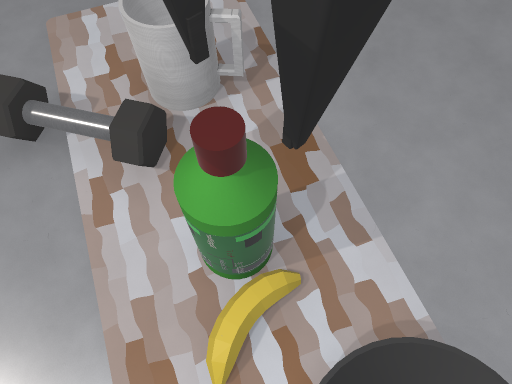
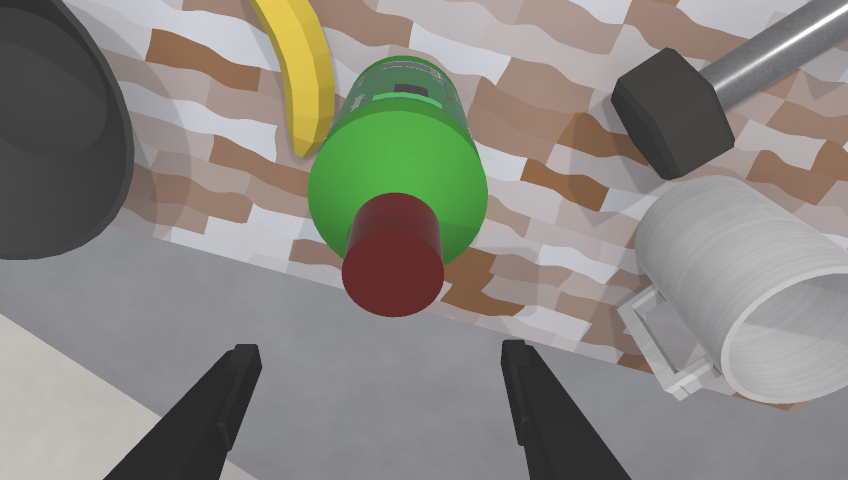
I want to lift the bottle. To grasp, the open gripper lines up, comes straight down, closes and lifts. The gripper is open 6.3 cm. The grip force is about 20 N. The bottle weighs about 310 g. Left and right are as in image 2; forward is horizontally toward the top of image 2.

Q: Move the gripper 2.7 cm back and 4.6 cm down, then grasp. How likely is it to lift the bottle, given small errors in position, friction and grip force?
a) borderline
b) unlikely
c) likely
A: b

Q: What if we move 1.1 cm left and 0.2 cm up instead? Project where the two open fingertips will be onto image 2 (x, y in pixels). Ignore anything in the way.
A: (216, 360) and (459, 356)

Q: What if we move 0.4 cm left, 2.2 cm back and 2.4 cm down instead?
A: (279, 357) and (474, 354)
